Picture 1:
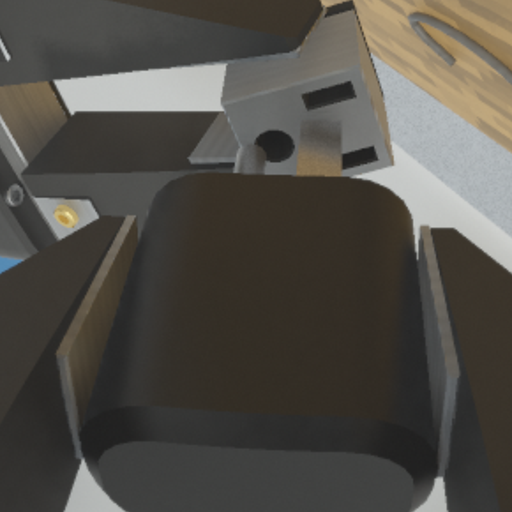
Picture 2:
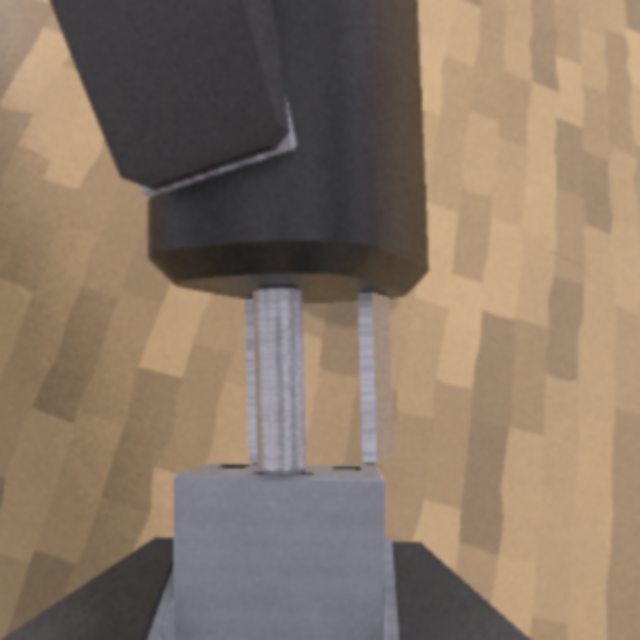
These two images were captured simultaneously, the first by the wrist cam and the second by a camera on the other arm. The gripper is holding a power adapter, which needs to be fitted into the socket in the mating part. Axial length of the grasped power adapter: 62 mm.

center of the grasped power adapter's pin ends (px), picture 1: (288, 155)
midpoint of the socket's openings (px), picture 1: (309, 136)
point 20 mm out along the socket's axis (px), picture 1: (310, 219)
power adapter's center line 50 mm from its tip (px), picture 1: (263, 409)
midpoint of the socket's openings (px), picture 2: (286, 469)
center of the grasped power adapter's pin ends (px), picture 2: (304, 467)
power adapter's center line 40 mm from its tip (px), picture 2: (296, 85)
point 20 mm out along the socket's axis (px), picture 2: (288, 283)
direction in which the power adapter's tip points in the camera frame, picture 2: [0.03, 0.99, -0.12]
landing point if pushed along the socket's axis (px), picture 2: (304, 472)
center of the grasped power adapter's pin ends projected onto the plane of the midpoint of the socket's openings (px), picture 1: (288, 153)

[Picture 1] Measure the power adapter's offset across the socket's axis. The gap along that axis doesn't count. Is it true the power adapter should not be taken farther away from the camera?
Yes

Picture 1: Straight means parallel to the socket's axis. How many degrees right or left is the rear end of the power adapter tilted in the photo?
3° left.

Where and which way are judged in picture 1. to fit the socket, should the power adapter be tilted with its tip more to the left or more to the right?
left

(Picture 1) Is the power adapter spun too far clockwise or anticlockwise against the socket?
clockwise

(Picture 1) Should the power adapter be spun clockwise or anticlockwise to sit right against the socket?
anticlockwise

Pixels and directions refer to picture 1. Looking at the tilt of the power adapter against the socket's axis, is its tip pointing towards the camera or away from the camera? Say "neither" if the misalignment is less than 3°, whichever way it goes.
neither

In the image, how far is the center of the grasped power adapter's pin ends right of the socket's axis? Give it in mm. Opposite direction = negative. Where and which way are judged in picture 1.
-3.3

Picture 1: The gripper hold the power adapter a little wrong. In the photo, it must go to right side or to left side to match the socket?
Right side

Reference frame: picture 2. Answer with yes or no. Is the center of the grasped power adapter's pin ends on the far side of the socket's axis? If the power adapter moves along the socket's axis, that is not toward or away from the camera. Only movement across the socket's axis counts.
no

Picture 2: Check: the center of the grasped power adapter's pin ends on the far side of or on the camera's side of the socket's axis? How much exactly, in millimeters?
camera's side, 4.3 mm

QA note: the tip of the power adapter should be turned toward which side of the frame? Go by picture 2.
Left

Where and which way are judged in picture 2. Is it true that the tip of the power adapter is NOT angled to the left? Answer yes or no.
yes

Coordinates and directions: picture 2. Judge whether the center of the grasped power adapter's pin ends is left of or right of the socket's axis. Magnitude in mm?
right, 1.9 mm

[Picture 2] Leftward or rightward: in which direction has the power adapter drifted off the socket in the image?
Rightward
